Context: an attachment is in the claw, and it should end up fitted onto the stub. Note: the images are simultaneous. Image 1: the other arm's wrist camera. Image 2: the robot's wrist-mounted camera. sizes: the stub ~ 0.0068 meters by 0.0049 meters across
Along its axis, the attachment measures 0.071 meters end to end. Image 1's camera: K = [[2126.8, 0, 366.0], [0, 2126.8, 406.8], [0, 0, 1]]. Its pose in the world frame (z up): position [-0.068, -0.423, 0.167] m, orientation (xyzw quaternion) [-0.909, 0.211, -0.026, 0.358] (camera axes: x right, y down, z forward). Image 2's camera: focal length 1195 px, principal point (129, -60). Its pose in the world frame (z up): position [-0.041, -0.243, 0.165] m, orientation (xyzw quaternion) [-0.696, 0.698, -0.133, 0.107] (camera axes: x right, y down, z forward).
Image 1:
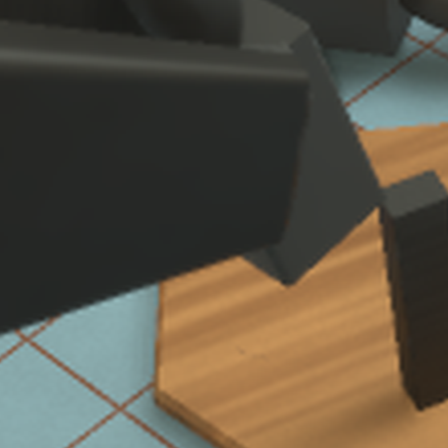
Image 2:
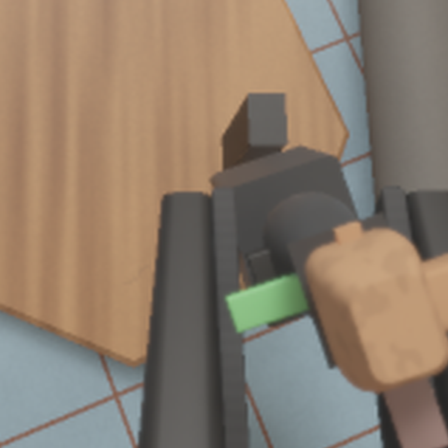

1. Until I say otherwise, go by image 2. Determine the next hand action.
Tilt the attachment's upper end 3 degrees right and 12 degrees up in the image, pivoting on its bottom. Roll it 18 degrees clockwise, as seen from its upper end. Shift the attachment 12.5 mm up in the image. Then slide it straight on.
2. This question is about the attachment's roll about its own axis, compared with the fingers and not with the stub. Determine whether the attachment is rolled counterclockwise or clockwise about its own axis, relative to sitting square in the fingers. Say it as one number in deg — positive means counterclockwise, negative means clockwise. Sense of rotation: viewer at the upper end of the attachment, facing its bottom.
18
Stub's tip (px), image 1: (413, 193)
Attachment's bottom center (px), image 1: (302, 220)
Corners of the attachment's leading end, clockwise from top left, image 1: (216, 242), (314, 154), (390, 199), (290, 291)
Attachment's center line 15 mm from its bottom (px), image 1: (251, 119)
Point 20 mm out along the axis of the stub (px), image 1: (395, 43)
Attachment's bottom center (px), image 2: (275, 216)
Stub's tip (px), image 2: (267, 118)
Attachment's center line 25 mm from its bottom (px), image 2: (302, 241)
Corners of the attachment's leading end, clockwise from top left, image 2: (207, 175), (304, 143), (344, 258), (245, 290)
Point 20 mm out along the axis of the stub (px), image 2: (293, 83)
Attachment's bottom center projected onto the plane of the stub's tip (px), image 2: (273, 218)
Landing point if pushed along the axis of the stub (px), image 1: (305, 234)
